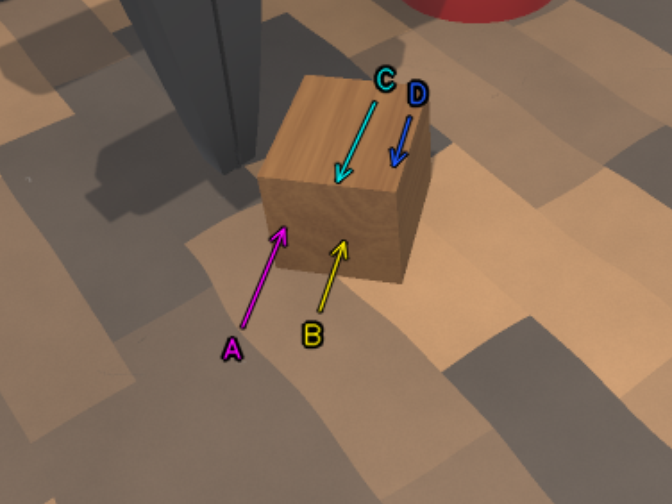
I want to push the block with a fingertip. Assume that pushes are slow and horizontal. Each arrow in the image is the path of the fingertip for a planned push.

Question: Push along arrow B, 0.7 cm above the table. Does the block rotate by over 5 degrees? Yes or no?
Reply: No
